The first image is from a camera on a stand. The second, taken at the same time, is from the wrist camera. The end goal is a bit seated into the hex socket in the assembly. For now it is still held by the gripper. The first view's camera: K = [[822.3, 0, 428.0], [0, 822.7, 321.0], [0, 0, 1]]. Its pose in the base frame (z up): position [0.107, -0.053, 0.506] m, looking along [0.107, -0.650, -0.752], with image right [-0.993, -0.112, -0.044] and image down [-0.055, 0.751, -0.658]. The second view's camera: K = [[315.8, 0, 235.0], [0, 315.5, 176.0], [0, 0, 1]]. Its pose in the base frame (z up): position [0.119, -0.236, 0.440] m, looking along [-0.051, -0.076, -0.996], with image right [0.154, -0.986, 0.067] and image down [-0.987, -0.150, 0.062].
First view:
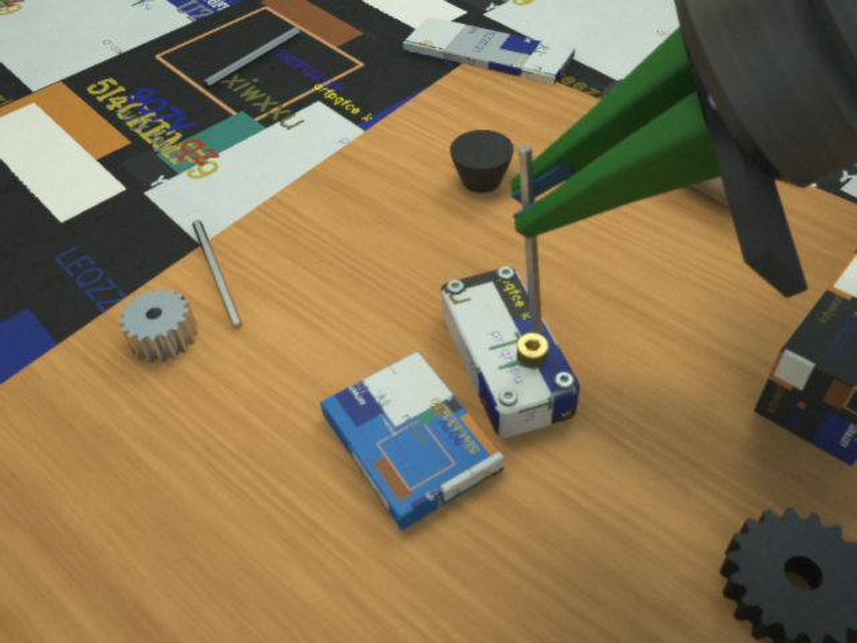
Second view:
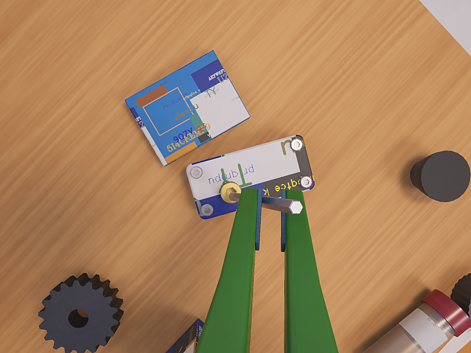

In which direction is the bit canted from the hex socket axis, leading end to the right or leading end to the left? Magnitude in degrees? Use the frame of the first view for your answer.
right, 7 deg
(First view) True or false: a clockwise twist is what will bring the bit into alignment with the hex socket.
False
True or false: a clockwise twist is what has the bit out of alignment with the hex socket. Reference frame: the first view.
True
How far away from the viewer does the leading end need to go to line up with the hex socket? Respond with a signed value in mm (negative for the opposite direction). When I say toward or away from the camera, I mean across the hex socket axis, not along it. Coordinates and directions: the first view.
-0.5
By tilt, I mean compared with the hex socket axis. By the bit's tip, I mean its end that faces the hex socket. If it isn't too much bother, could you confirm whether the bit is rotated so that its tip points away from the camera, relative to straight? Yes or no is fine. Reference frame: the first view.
No
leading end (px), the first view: (536, 331)
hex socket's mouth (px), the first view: (532, 344)
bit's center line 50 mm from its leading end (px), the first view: (528, 210)
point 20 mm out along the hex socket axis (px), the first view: (535, 308)
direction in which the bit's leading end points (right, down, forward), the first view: [0.13, 0.79, 0.59]
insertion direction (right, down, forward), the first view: [0.04, 0.66, 0.75]
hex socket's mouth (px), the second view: (231, 192)
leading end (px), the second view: (232, 196)
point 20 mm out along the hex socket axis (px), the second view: (233, 197)
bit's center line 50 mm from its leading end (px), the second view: (268, 202)
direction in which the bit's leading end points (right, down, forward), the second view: [-0.27, 0.02, 0.96]
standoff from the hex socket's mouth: 7.3 mm
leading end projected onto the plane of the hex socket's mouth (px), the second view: (231, 194)
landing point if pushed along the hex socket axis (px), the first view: (535, 343)
